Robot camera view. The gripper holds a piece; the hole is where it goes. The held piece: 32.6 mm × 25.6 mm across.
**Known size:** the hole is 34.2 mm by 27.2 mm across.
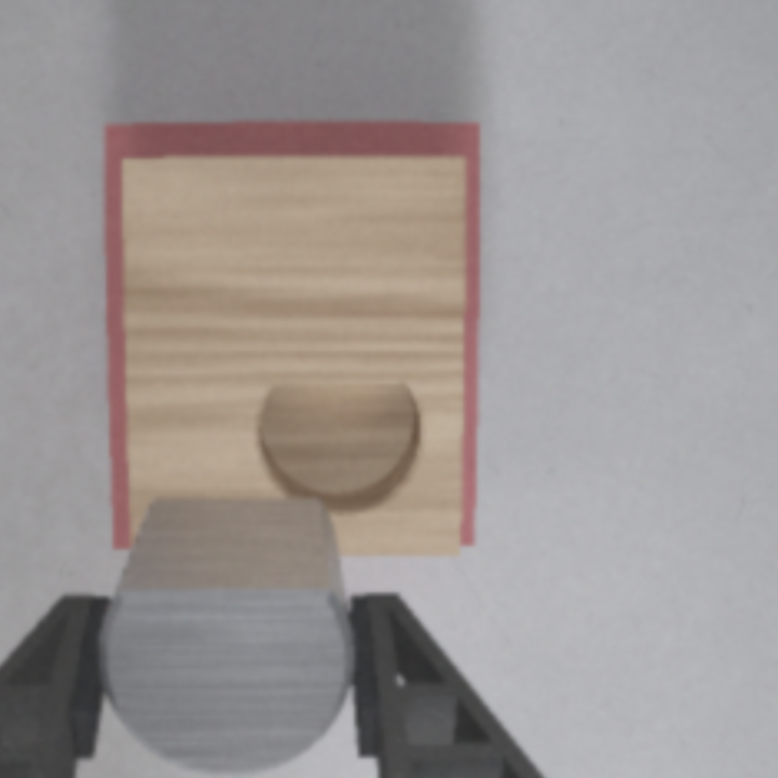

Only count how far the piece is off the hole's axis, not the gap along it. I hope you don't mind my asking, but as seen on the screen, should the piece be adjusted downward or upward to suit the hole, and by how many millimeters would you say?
Upward, 7.4 mm
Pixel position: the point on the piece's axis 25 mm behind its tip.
(232, 596)
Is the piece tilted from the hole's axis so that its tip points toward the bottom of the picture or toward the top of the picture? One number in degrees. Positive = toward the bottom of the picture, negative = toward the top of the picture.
0
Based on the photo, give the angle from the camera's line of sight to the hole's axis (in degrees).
11 degrees
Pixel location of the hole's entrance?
(340, 431)
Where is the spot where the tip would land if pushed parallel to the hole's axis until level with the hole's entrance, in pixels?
(247, 467)
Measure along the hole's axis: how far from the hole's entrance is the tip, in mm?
Hard to tell from nearly end-on: roughly 41 to 72 mm. A side view would help.
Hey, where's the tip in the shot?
(237, 552)
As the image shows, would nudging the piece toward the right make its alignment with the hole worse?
No
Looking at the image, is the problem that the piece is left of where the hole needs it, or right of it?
It's left of it.
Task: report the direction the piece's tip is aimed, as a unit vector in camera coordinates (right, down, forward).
[-0.03, -0.19, 0.98]
